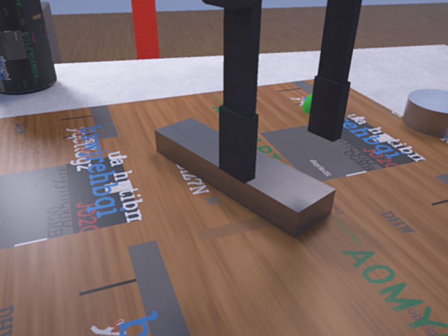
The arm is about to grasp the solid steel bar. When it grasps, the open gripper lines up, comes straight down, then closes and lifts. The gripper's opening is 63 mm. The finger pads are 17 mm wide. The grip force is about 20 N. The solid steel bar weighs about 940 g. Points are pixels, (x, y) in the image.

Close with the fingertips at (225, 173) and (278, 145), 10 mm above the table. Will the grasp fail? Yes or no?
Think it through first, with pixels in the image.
Way in: a finger hits the solid steel bar at (215, 158).
Answer: Yes
